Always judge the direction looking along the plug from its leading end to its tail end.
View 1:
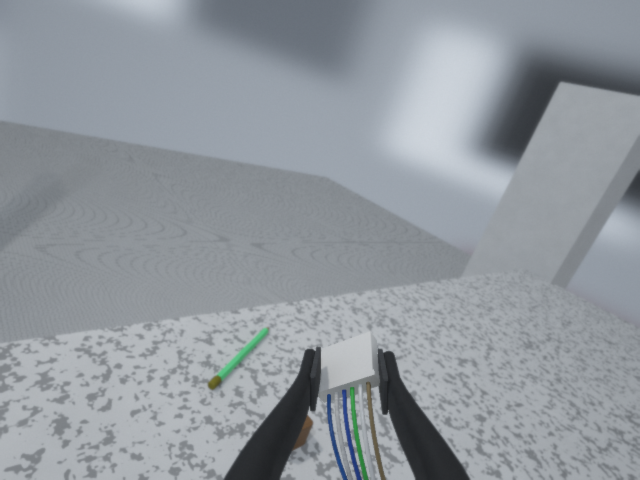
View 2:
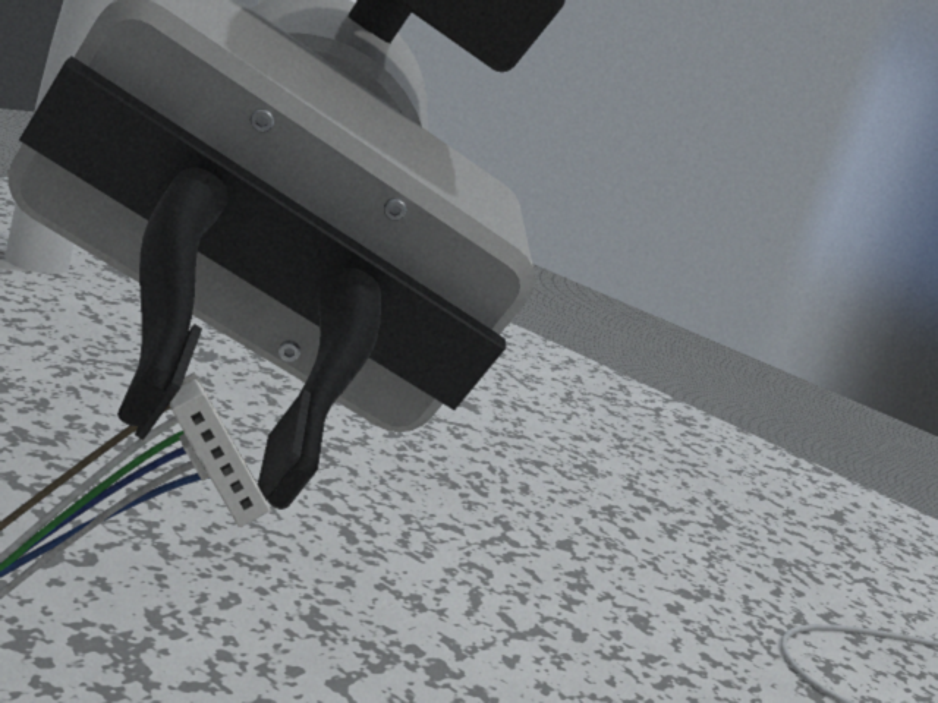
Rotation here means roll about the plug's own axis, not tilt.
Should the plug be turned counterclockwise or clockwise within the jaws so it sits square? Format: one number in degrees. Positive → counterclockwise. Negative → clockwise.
30
